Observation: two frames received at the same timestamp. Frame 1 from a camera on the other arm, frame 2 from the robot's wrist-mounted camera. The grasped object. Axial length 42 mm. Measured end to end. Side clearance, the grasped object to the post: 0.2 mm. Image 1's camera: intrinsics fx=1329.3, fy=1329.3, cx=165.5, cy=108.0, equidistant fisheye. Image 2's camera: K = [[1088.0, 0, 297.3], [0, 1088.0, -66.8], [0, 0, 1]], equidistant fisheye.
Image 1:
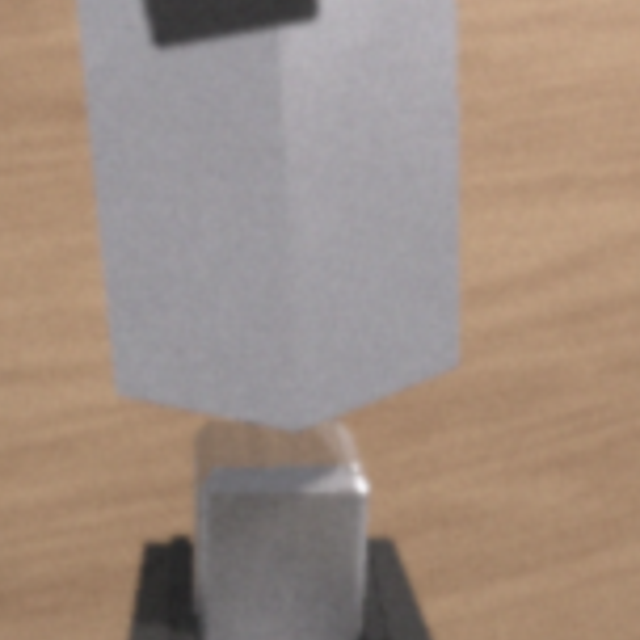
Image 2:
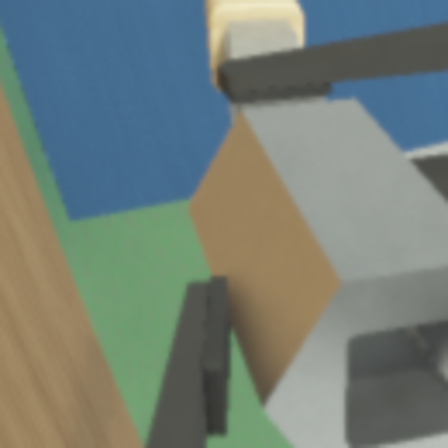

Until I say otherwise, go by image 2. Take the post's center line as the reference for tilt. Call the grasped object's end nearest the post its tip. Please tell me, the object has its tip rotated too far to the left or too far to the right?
Too far to the left.
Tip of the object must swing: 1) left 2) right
2
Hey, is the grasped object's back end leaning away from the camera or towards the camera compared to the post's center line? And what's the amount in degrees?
6.3 deg away
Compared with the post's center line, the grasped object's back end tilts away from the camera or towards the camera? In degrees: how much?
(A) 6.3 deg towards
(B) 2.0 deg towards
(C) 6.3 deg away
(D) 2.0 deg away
C
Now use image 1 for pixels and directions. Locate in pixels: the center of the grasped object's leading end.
(280, 342)
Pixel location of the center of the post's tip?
(278, 441)
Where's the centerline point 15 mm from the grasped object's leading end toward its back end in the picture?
(270, 152)
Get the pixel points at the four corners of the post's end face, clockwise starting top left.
(207, 418), (338, 416), (355, 466), (211, 469)
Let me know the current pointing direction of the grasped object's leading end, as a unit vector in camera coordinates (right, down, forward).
[0.08, 0.96, 0.27]
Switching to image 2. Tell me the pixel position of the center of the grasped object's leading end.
(298, 194)
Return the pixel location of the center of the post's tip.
(291, 172)
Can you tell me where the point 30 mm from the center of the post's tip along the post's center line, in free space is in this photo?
(318, 268)
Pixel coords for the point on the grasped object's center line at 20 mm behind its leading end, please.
(345, 270)
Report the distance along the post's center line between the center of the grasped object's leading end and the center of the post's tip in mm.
8.1 mm
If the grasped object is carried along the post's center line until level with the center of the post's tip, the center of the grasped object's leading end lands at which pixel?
(292, 172)
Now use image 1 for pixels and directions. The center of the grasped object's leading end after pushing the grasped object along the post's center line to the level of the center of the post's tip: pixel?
(278, 442)
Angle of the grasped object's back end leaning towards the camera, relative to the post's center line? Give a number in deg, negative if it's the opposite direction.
+8.9
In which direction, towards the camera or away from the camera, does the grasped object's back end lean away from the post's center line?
towards
